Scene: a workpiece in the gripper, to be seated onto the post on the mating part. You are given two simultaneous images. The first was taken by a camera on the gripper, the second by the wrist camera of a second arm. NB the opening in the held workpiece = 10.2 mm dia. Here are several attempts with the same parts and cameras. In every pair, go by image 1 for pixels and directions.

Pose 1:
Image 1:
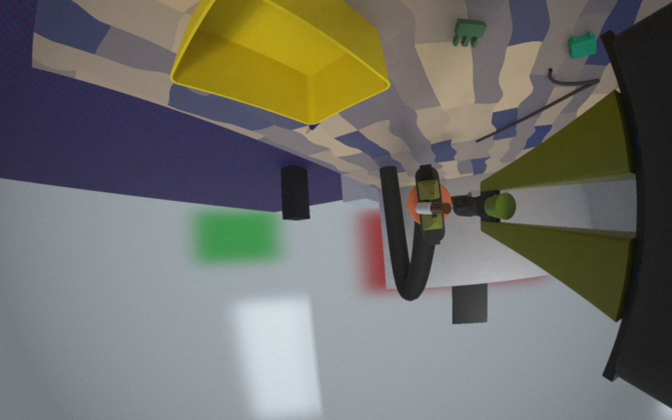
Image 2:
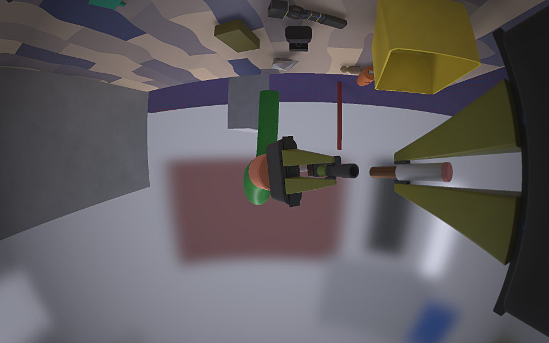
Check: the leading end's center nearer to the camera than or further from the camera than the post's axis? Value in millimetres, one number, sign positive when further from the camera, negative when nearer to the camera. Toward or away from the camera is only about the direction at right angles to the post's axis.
0.0

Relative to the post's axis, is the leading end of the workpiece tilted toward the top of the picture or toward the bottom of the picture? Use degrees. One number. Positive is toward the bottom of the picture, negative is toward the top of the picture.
0.1
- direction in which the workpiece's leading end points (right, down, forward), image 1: [0.06, -0.01, 1.00]

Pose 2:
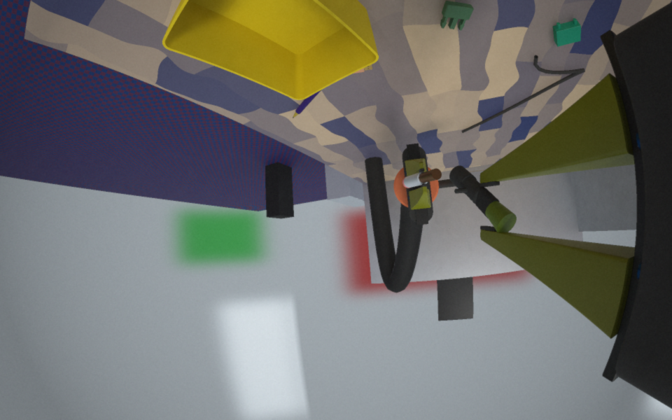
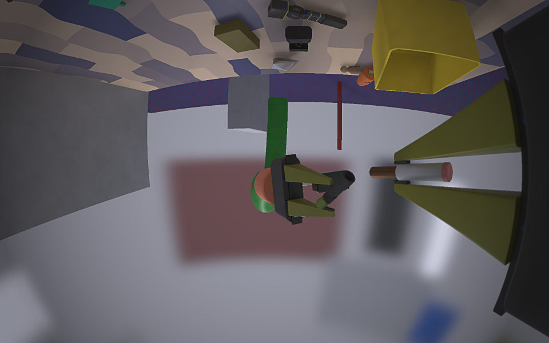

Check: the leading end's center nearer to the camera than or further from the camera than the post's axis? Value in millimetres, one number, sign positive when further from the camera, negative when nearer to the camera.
1.7

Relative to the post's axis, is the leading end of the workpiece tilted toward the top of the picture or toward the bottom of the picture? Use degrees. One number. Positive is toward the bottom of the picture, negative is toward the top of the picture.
-32.5
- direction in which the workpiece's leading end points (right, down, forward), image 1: [-0.10, -0.55, 0.83]

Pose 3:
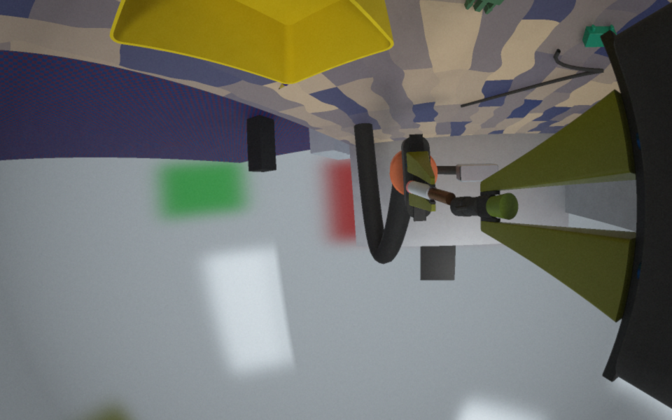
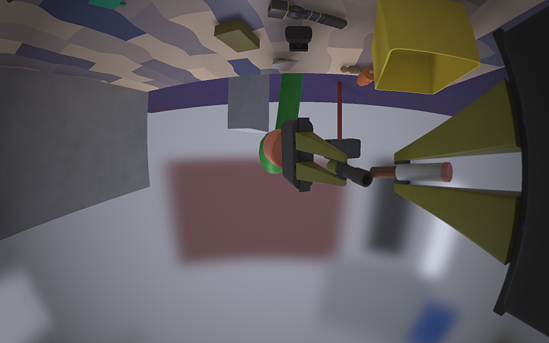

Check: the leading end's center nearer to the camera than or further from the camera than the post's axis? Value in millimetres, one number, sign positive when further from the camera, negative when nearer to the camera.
6.8

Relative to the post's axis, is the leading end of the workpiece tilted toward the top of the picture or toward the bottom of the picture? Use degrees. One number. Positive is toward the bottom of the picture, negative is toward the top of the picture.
9.3
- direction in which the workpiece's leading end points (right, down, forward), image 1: [-0.01, -0.01, 1.00]

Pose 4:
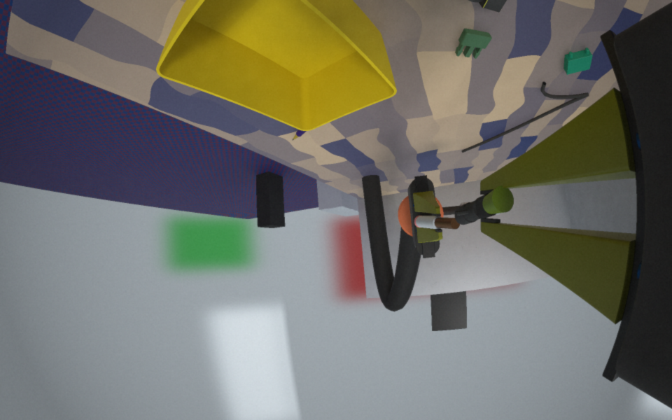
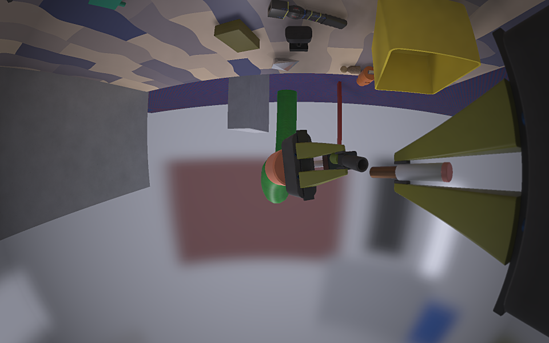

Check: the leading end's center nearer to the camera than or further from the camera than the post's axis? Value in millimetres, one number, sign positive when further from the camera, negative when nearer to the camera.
-4.3

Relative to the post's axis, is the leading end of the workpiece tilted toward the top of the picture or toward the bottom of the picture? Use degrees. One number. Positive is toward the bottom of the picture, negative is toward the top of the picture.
7.7
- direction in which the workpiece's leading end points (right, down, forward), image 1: [0.12, 0.16, 0.98]
